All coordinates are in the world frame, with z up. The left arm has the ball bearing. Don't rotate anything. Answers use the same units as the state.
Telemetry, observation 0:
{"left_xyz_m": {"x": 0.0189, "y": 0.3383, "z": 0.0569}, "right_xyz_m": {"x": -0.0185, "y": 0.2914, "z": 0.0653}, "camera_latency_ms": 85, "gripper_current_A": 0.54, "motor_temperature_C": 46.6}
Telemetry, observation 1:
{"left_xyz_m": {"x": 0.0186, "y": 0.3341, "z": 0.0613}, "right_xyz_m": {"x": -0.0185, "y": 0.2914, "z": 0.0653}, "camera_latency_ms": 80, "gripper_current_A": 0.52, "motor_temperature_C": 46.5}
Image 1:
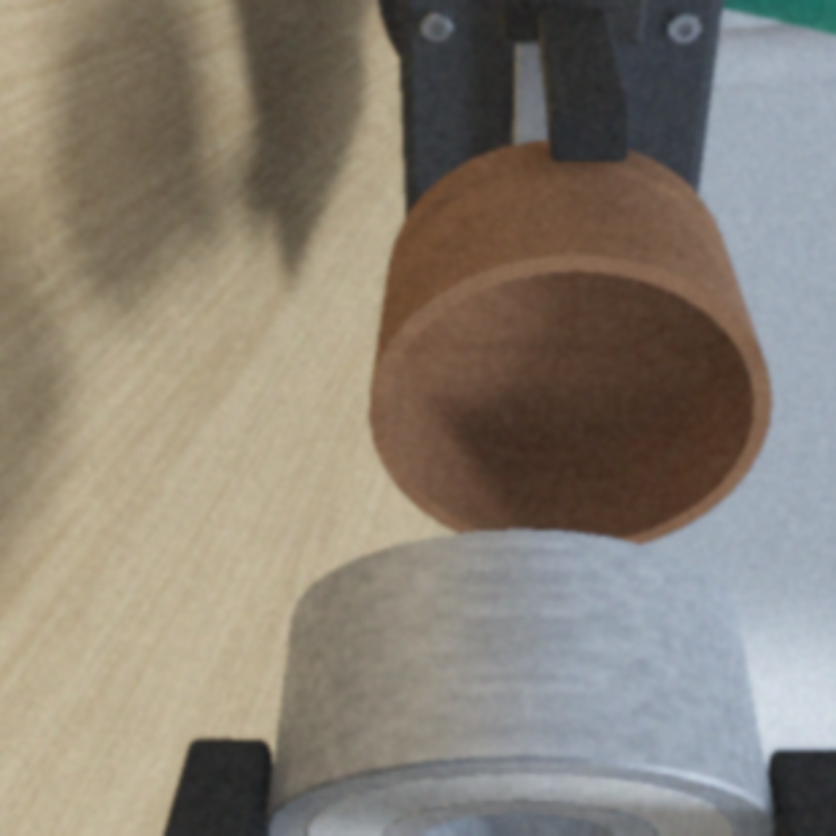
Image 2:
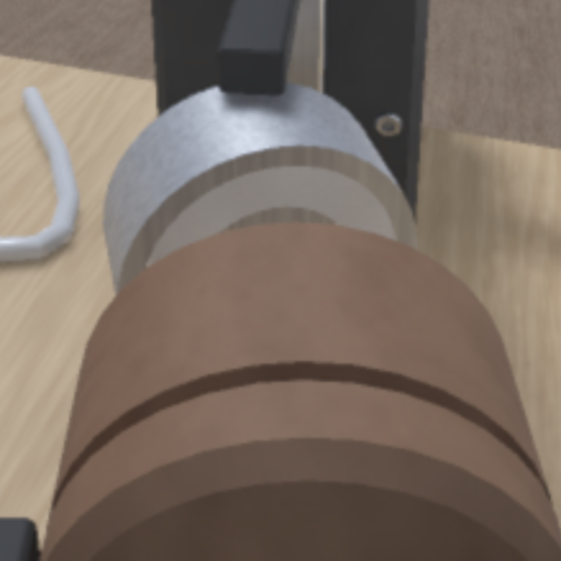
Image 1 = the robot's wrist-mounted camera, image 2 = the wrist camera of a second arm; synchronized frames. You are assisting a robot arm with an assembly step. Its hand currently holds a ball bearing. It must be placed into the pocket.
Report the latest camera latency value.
80 ms
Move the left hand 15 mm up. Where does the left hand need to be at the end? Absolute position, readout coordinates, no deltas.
{"x": 0.0186, "y": 0.3341, "z": 0.0763}
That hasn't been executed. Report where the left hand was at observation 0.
{"x": 0.0189, "y": 0.3383, "z": 0.0569}
